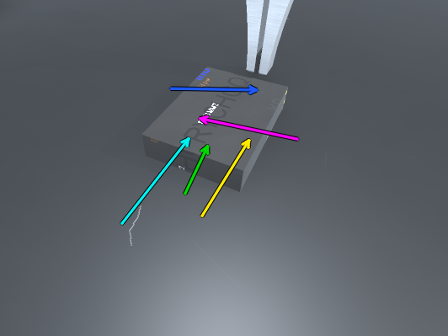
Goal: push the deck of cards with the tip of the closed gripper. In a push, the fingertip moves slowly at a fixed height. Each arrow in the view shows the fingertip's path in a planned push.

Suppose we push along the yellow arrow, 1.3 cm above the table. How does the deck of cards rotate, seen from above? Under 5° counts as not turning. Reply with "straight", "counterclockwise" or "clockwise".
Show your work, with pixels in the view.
The push goes from [202, 216] to [248, 140].
In the view, it goes mostly up.
The center of mass is at [221, 119]. Projected to the push's height, it's at [221, 114].
The push's line passes right of the center of mass.
Pushing up, right of the center of mass, turns it counterclockwise.
Answer: counterclockwise
